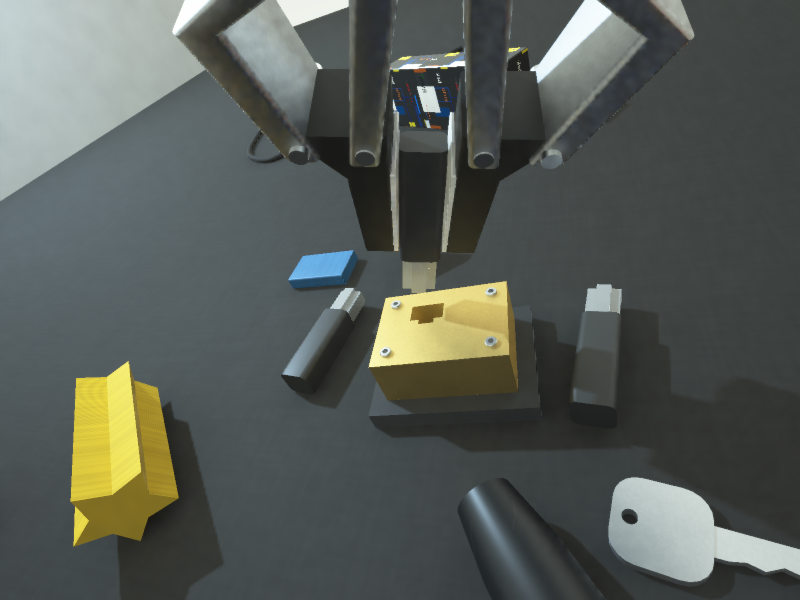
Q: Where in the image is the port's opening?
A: (427, 311)
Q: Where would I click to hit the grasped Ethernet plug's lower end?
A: (418, 282)
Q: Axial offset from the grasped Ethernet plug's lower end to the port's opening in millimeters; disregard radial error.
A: 9.9 mm
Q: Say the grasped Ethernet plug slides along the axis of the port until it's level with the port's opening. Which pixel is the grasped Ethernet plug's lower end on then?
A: (426, 302)
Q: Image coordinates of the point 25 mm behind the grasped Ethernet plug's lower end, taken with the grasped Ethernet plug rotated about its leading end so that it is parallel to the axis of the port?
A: (397, 226)
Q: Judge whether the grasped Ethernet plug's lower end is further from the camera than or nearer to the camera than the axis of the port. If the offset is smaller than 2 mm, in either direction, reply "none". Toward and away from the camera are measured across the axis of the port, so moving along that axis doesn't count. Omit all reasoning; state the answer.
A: Further
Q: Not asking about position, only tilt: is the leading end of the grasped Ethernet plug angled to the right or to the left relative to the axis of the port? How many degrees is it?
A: 16 degrees left
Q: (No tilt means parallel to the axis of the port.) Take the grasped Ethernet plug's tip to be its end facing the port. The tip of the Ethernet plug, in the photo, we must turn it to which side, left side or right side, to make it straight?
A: right
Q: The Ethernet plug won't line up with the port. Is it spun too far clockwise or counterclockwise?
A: It's spun 6° too far counterclockwise.
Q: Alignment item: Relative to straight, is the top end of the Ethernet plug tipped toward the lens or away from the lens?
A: The top end is tipped 9° toward the lens.
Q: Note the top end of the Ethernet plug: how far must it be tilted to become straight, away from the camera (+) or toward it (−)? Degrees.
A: 9°
